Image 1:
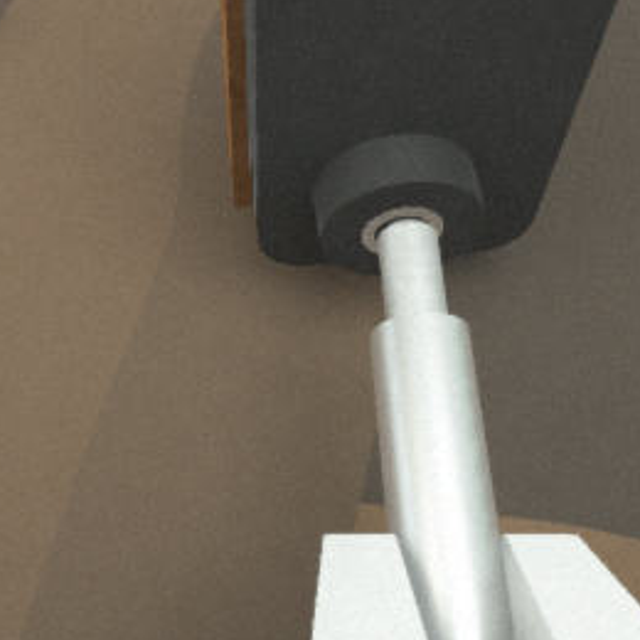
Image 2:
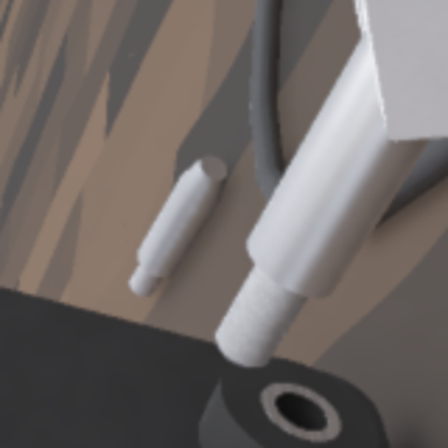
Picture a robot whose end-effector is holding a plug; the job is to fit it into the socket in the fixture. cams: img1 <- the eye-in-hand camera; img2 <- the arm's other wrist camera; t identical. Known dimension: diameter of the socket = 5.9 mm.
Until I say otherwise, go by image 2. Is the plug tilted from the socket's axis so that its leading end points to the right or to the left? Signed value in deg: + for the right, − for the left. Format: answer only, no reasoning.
-4
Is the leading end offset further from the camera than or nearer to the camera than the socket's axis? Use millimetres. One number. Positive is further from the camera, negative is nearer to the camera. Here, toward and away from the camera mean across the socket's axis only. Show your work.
Image 2: leading end at (239, 352), socket at (301, 411)
Image 1: leading end at (406, 230), socket at (402, 232)
Let g be the gap along the axis, d the offset away from image 2's camera, and s the offset to the right in image 2
s ≈ -7.9 mm
In image 2 it looks 2.1 mm out along the axis: 0.84 g + 0.55 d + 0.02 s = 2.1
In image 1 it looks 0.4 mm across the axis (right is positive): 0.81 d - 0.59 s = 0.4
Solving: g = 6.1 mm, d = -5.3 mm
Answer: -5.3
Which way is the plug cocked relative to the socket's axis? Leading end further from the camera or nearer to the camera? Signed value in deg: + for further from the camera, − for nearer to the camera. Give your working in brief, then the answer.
Leading end at (239, 352)
20 mm back along its center line: (341, 183)
If it were straight, that would be at (327, 171)
The difference has a component of 2.9 px nearer to the camera
At about 4.69 px/mm, that's 2.9 / 4.69 = 0.6 mm
Its tail end leans asin(0.6 / 20) = 2° that way, so its leading end points further from the camera
Answer: 2
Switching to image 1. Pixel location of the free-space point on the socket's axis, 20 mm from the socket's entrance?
(437, 404)
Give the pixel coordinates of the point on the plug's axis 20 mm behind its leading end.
(430, 430)
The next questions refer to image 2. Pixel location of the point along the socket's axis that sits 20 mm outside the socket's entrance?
(388, 251)
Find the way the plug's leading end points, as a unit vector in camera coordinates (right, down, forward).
[-0.50, 0.65, 0.57]
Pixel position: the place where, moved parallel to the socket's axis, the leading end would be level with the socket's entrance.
(215, 401)
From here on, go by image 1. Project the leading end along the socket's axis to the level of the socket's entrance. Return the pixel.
(395, 178)
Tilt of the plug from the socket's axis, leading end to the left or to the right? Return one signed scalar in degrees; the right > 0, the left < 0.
4
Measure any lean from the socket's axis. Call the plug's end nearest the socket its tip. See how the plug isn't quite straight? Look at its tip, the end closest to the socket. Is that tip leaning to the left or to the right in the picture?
Right
